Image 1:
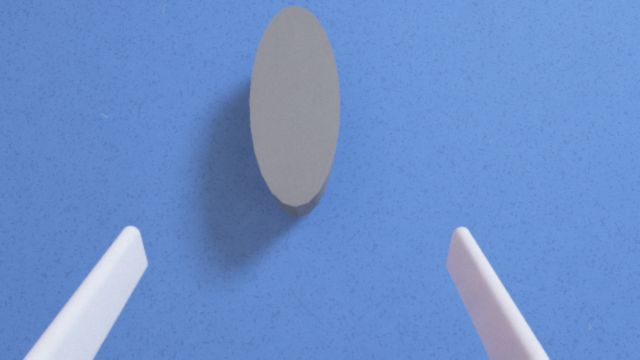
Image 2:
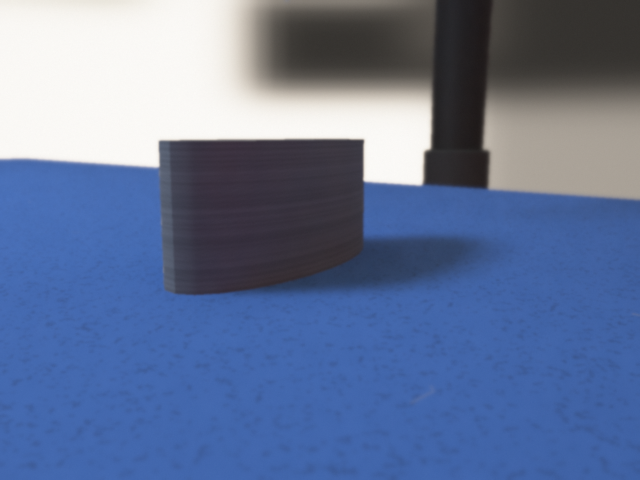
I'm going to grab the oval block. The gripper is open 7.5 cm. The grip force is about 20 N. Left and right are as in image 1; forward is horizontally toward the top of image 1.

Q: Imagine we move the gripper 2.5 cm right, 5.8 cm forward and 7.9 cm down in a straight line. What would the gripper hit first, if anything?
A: The oval block
